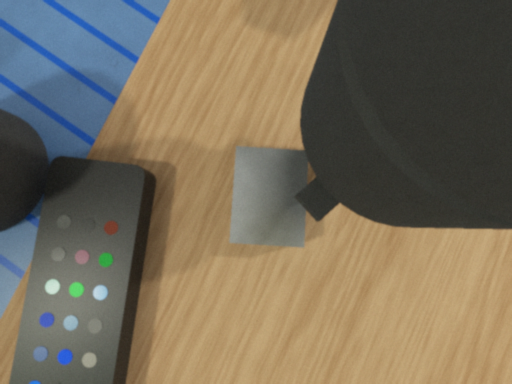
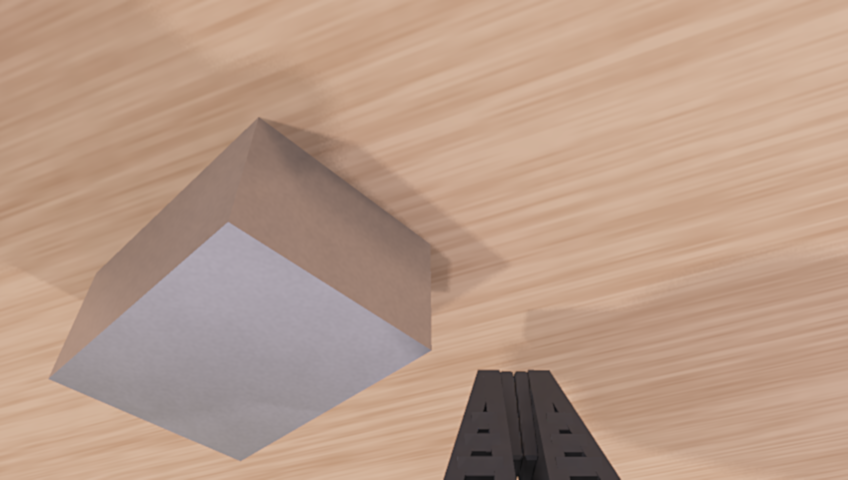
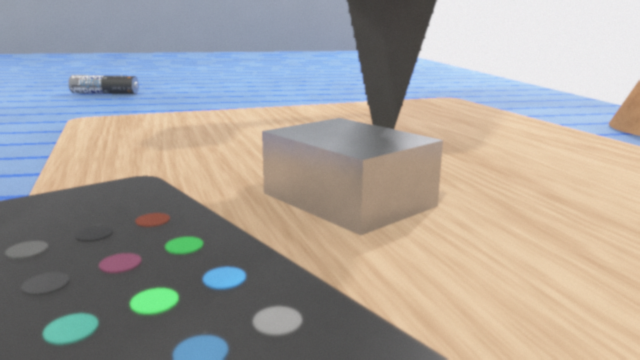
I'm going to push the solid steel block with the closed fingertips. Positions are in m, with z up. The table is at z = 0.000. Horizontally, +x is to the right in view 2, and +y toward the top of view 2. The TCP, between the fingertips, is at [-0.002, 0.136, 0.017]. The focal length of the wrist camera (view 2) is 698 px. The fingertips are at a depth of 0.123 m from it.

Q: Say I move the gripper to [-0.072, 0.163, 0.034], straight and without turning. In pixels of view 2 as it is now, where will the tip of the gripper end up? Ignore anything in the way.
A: [11, 376]

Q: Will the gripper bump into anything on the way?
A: Yes
